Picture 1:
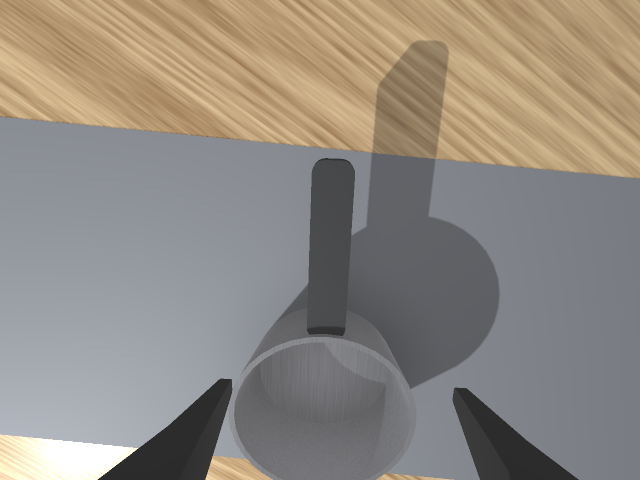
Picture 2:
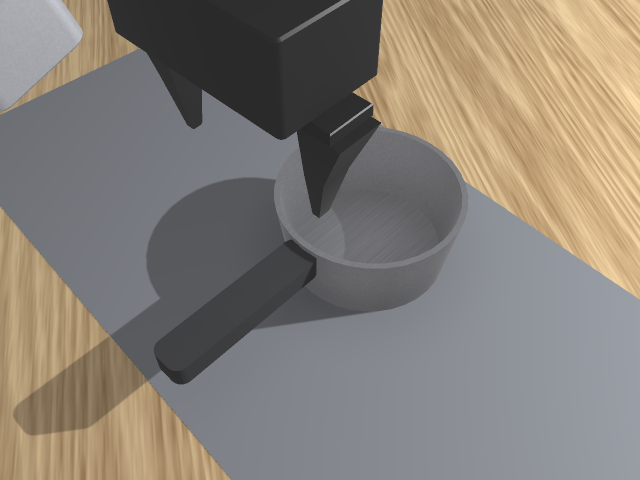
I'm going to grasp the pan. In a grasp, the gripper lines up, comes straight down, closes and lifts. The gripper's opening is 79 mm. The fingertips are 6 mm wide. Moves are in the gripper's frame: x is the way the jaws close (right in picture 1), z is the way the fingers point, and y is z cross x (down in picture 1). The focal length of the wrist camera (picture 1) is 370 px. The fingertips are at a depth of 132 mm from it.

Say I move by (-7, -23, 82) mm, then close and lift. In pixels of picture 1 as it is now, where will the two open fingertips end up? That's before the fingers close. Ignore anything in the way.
(256, 252) and (398, 256)

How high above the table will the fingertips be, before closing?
43 mm

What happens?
It swings in the fingers, since they grip too far from its center of mass.

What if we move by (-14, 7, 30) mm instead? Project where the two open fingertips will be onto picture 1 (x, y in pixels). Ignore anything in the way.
(218, 353) and (397, 359)

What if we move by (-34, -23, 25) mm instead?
(161, 294) and (355, 301)

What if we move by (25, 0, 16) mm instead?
(303, 360) and (503, 368)

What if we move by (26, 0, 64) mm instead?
(312, 307) and (464, 312)

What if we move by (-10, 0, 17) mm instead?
(218, 355) and (413, 362)

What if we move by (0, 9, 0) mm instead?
(233, 406) and (450, 415)

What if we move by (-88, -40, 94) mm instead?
(119, 213) and (255, 217)

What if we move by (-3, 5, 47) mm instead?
(252, 330) and (415, 336)
